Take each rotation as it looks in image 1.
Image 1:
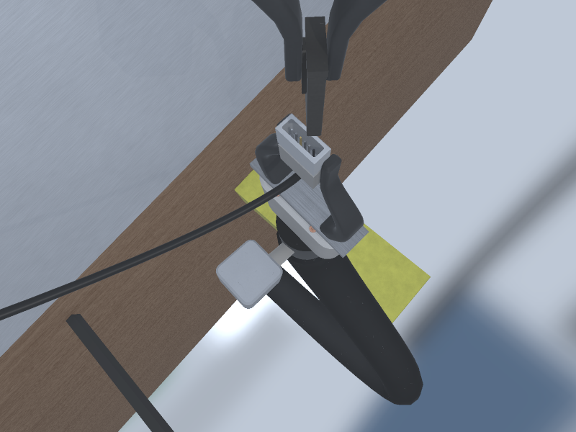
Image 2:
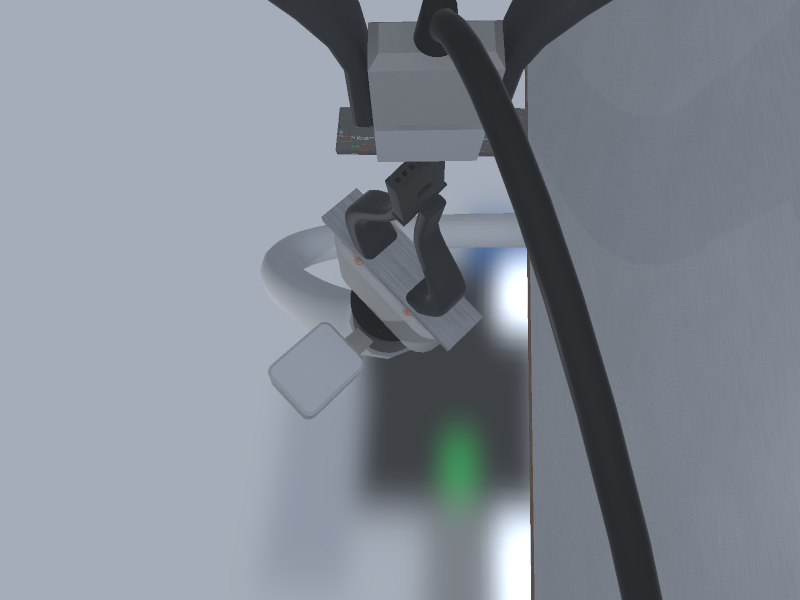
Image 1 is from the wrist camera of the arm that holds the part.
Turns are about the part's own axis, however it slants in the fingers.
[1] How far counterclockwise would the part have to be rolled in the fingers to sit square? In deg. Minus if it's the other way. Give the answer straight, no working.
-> 0.4
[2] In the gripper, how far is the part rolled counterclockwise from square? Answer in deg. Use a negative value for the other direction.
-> -0.4
